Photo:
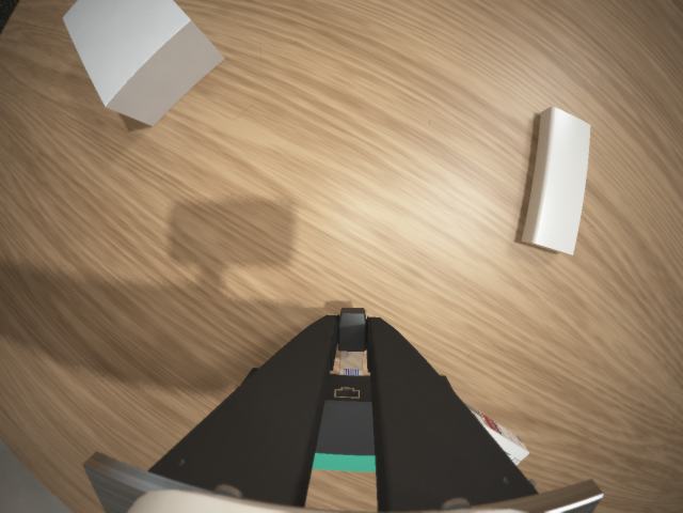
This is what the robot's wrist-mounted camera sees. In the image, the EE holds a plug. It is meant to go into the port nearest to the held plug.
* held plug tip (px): (351, 372)
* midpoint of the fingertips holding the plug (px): (352, 327)
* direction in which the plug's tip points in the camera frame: [-0.01, 0.99, 0.11]
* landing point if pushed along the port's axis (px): (350, 393)
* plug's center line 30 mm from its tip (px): (352, 319)

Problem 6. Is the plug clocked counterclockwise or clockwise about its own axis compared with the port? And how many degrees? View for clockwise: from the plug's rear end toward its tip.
0°
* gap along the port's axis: 12.8 mm

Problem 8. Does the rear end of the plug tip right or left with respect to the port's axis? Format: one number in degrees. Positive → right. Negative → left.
-1

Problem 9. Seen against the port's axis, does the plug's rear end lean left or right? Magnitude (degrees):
left, 1°
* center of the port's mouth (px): (347, 393)
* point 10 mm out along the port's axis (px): (347, 377)
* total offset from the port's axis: 1.7 mm
